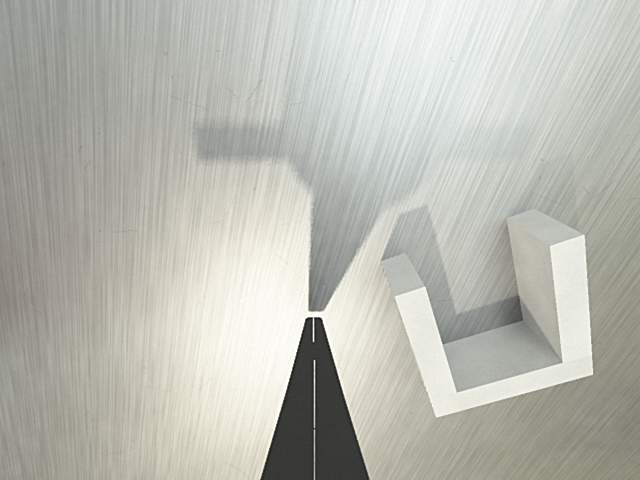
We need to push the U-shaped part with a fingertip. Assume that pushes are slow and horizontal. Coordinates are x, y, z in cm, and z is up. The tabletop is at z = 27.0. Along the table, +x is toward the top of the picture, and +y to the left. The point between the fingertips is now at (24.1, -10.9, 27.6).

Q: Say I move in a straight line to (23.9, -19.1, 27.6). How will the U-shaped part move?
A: It slides along with almost no turn.
